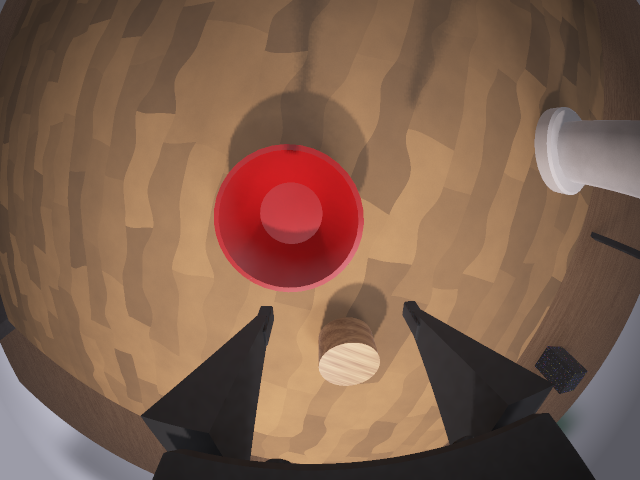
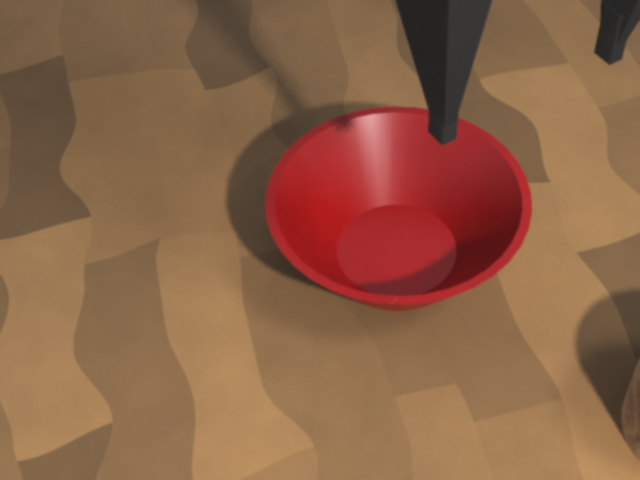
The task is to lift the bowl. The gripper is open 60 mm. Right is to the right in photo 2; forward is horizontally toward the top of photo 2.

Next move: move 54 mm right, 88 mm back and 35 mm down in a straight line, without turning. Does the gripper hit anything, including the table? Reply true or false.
false
